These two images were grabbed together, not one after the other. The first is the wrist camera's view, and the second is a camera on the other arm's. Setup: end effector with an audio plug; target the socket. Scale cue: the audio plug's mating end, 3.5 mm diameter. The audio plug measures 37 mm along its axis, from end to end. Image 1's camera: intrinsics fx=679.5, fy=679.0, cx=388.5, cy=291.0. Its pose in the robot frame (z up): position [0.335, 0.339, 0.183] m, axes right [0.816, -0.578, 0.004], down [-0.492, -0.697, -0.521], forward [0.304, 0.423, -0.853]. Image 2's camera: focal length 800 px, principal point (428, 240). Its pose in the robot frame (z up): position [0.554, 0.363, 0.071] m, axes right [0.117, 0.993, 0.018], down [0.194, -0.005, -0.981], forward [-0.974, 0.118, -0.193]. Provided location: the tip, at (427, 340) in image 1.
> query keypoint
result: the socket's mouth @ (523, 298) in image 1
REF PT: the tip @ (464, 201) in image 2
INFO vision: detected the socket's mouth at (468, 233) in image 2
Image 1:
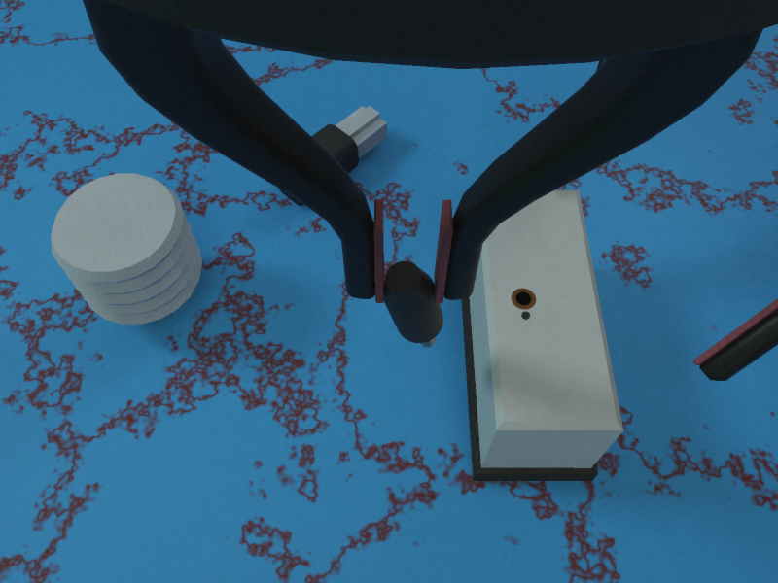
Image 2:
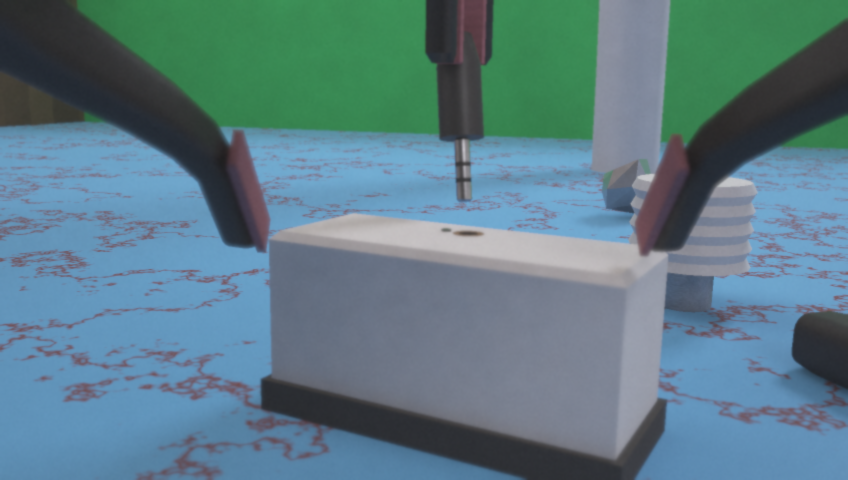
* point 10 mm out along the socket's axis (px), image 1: (531, 276)
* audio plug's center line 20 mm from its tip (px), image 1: (415, 310)
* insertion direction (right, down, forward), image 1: [0.00, 0.52, 0.85]
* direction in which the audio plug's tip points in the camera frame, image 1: [0.17, 0.37, 0.91]
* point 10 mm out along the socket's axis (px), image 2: (469, 180)
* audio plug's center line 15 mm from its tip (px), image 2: (461, 133)
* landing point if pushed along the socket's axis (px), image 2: (464, 211)
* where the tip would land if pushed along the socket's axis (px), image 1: (427, 344)
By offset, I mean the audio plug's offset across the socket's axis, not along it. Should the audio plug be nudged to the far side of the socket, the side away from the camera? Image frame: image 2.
No
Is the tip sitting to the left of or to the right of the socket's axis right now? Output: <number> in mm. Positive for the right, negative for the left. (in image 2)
-1.0
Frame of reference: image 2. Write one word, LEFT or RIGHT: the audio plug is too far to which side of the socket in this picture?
LEFT
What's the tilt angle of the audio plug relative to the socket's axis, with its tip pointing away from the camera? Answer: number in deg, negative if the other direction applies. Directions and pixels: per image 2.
-13.1
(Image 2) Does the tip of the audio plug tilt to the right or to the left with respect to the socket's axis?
right
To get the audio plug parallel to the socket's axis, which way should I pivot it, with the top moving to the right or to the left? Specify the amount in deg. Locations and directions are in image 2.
right, 4.0°
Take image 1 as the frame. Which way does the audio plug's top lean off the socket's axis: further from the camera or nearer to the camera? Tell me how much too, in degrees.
nearer, 11.7°
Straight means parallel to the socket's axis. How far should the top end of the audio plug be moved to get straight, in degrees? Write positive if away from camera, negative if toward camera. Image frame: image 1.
+11.7°
